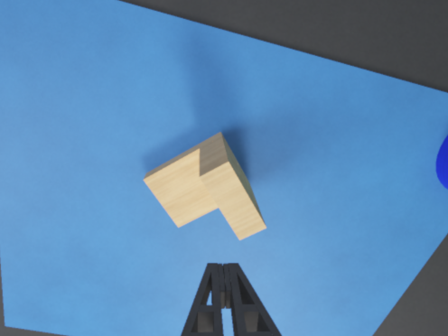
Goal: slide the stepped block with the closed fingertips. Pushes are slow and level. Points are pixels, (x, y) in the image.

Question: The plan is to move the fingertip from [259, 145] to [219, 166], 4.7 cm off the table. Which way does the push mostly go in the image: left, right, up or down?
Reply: left

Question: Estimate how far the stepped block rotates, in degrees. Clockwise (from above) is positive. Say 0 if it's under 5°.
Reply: -27
